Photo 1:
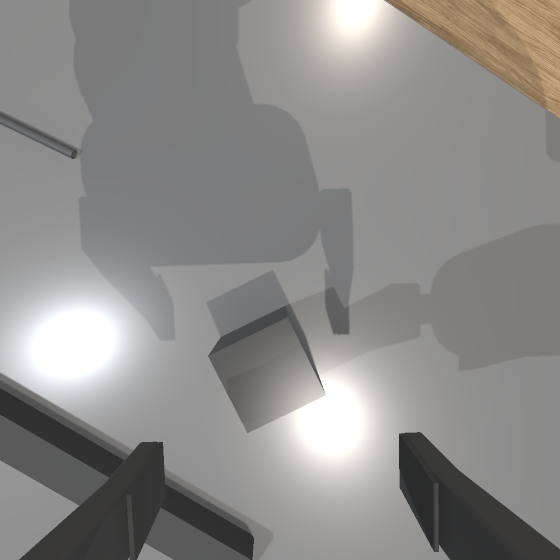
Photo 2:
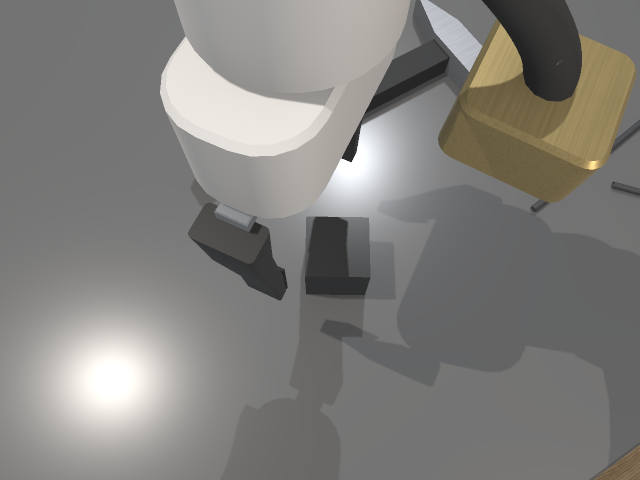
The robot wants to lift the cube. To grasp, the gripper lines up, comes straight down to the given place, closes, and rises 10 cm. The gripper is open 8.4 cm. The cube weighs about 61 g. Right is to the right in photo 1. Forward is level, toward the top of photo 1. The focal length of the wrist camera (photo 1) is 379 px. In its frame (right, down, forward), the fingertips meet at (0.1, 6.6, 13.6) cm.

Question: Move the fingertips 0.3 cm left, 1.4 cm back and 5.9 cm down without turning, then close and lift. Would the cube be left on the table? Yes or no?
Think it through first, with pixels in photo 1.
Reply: Open fingertips: (192, 430) and (355, 424)
Their height above the table: 2.3 cm
Way in: clear.
The fingers overlap it by 1.8 cm from their tips.
They meet a corner or a slope.
That's too steep for friction to hold.
Answer: Yes
